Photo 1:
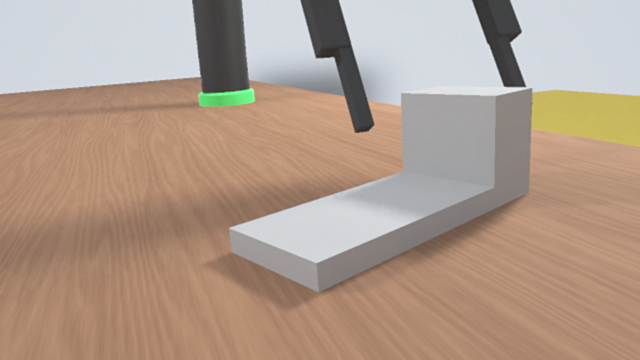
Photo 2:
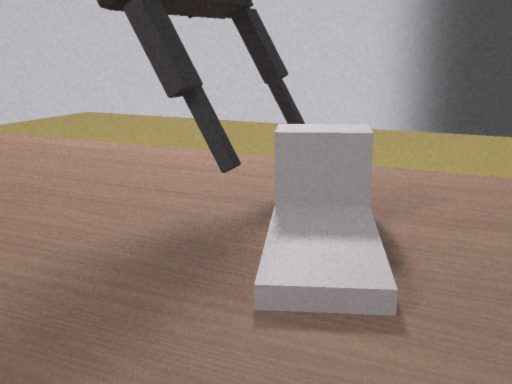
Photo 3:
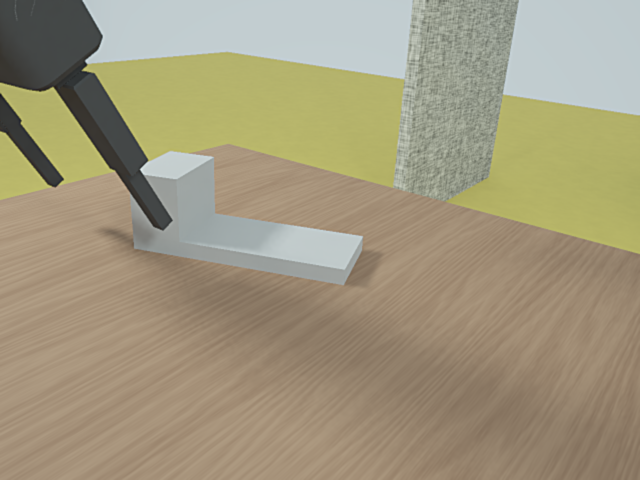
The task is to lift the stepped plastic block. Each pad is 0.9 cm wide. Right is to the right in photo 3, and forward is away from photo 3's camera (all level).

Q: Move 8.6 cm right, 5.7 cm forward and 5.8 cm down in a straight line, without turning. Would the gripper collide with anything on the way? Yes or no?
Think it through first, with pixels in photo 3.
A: Path of the gripper's tip: (106, 202) to (244, 250)
Height above the table: 3.4 cm to -2.4 cm
After 4.3 cm, a finger hits the stepped plastic block at (212, 246).
Answer: Yes
